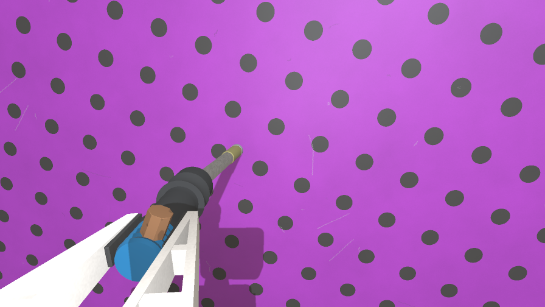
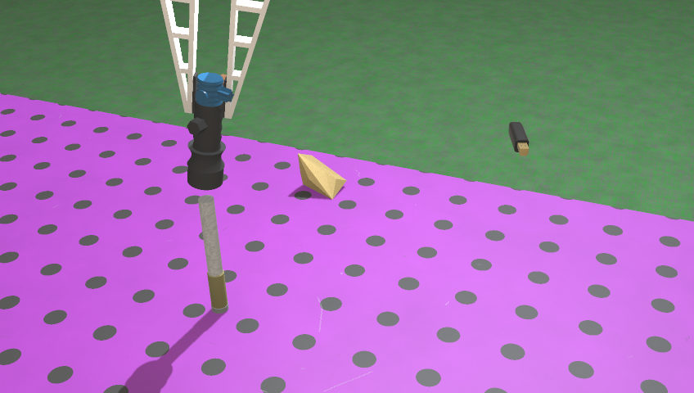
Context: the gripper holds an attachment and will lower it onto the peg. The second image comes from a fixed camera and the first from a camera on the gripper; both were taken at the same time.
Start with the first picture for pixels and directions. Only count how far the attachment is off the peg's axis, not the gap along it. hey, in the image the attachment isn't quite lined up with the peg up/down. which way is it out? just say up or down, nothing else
up
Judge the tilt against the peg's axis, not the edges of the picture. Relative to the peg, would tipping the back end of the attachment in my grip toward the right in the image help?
No
